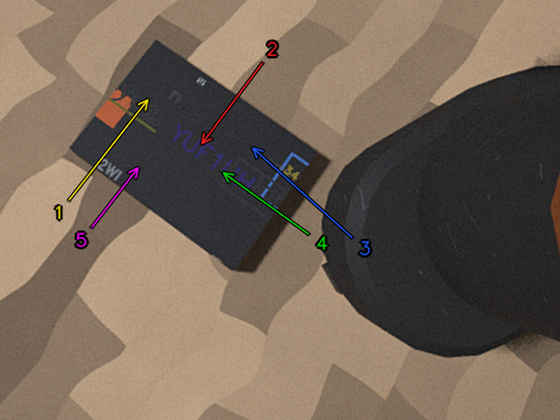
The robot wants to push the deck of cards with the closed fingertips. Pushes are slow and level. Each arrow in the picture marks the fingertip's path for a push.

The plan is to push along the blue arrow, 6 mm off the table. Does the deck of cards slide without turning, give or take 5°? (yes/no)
no
